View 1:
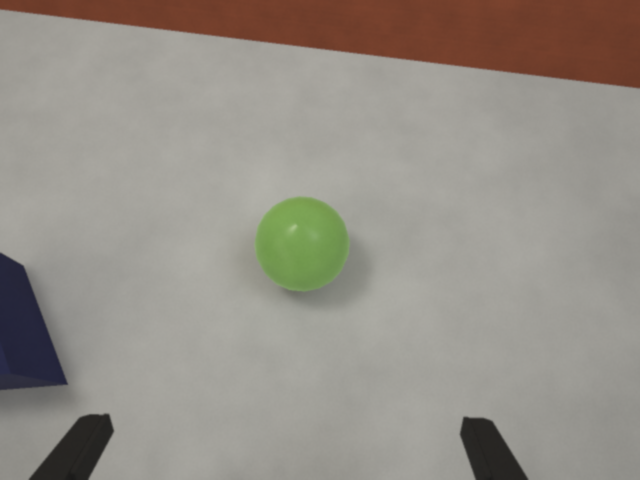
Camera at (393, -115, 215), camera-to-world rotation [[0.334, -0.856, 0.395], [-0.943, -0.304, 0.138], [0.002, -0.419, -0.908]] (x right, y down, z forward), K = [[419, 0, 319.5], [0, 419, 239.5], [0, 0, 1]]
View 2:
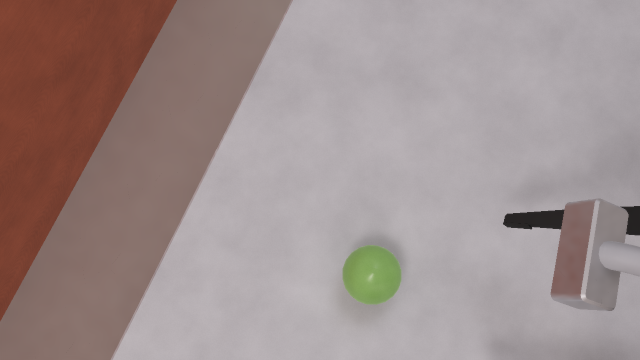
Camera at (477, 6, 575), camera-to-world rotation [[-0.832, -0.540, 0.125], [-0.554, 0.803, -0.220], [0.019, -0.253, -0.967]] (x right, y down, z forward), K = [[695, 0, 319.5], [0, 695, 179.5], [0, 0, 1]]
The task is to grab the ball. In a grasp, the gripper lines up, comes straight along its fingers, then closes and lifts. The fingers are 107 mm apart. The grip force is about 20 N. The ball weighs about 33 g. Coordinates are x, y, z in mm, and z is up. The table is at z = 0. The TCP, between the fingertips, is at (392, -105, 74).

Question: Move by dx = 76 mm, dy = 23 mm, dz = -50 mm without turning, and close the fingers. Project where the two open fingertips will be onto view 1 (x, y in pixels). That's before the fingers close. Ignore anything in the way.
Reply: (198, 250) and (414, 252)

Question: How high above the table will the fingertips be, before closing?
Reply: 24 mm

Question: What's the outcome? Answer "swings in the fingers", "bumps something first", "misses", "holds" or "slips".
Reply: holds
